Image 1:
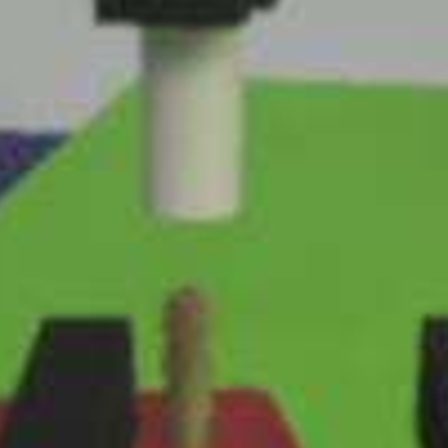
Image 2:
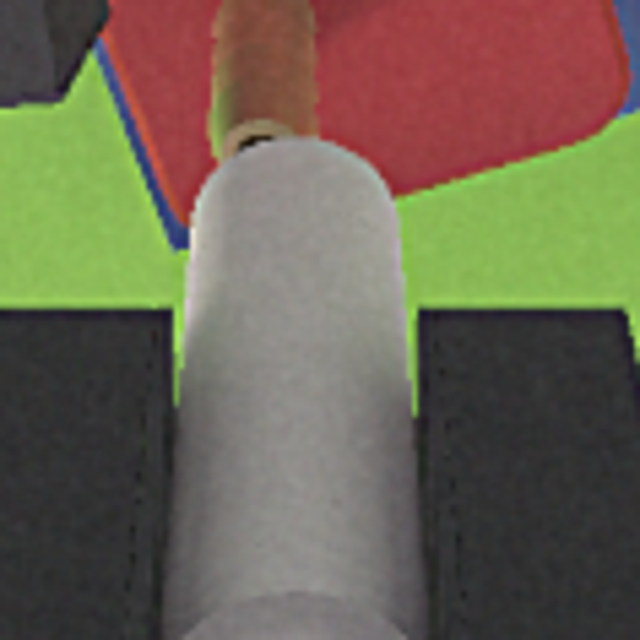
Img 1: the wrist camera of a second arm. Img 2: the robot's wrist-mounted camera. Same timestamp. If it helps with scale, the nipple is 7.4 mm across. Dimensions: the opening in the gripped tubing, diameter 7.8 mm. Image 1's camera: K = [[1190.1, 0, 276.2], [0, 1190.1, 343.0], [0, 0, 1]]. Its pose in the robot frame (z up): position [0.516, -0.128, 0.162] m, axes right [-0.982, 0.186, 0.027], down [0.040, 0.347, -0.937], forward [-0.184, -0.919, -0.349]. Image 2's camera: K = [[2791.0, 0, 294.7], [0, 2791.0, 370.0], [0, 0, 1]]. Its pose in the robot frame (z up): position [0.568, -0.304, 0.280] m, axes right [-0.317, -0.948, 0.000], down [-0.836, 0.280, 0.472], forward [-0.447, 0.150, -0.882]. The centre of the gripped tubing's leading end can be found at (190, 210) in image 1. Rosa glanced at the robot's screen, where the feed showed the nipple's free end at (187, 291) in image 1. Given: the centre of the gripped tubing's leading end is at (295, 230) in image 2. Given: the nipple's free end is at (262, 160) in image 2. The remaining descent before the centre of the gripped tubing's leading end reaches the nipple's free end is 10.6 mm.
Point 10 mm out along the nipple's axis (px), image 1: (187, 218)
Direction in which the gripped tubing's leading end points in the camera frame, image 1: [-0.03, 0.94, 0.35]
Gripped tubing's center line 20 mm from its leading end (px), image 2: (295, 384)
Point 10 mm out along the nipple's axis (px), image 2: (260, 226)
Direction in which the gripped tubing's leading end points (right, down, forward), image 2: [0.00, -0.47, 0.88]
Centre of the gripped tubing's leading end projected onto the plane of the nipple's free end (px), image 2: (295, 161)
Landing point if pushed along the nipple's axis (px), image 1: (190, 286)

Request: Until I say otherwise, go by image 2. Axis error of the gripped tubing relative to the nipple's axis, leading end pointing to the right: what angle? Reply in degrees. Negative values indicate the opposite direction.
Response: 0

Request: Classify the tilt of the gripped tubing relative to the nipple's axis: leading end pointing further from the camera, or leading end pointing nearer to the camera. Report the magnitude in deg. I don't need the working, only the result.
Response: 0 degrees

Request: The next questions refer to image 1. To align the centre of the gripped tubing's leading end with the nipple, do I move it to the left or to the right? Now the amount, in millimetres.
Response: 0 mm
